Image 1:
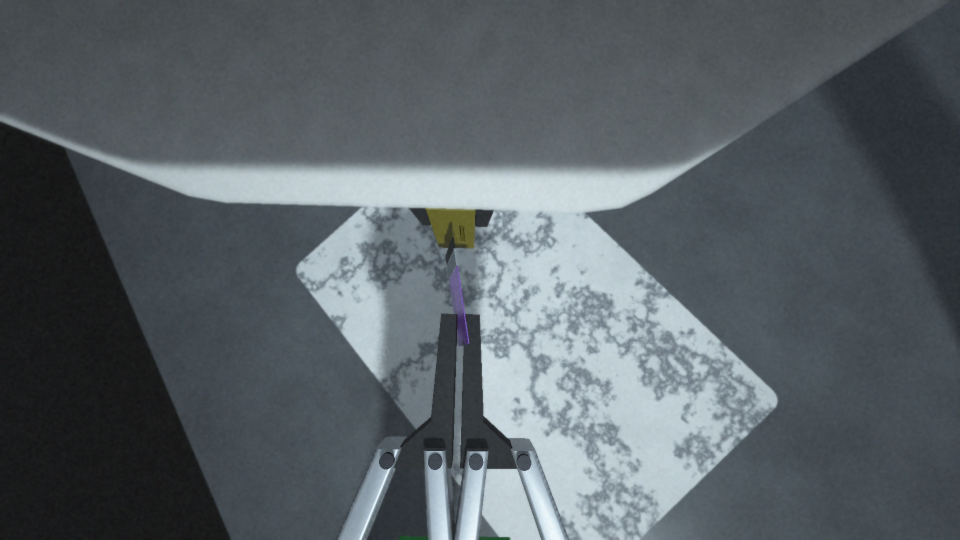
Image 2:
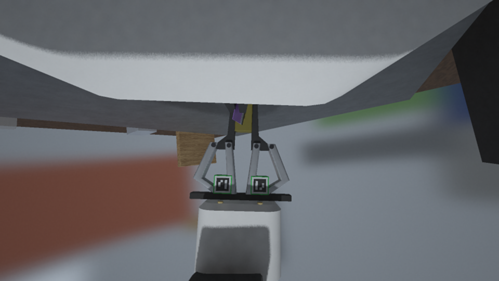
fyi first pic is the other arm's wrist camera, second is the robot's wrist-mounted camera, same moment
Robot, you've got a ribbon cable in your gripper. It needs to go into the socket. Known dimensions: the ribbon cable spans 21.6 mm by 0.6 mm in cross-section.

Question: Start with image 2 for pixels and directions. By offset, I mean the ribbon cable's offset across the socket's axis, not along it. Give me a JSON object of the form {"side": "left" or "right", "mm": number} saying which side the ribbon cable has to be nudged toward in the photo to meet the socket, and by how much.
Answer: {"side": "left", "mm": 3.8}

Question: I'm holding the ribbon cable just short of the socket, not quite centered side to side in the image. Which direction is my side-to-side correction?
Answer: Leftward.
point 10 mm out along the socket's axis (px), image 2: (240, 100)

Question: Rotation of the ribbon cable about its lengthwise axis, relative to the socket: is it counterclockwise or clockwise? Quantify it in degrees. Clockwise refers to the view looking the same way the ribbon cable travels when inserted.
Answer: clockwise, 11 deg

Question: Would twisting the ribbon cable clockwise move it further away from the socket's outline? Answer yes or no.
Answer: Yes
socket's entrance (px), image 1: (462, 234)
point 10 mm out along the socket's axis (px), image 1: (461, 258)
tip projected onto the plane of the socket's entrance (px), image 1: (450, 224)
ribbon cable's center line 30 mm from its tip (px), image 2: (237, 106)
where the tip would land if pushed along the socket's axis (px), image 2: (244, 115)
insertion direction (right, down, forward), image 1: [0.02, -0.98, 0.21]
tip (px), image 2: (244, 113)

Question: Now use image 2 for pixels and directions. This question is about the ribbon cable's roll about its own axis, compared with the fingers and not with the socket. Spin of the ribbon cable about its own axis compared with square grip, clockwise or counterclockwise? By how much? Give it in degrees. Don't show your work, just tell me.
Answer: clockwise, 11 deg

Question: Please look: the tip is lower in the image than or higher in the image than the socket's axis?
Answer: lower

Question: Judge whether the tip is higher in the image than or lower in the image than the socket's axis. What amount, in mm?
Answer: lower, 12.6 mm

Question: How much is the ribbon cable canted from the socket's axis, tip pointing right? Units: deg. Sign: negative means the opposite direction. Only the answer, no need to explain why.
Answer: 10
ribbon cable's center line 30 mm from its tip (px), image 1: (460, 327)
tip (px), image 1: (449, 247)
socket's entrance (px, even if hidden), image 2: (240, 103)

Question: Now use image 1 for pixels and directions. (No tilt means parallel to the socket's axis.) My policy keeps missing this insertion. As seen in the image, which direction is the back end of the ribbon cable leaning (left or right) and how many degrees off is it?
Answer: Right, 10 degrees
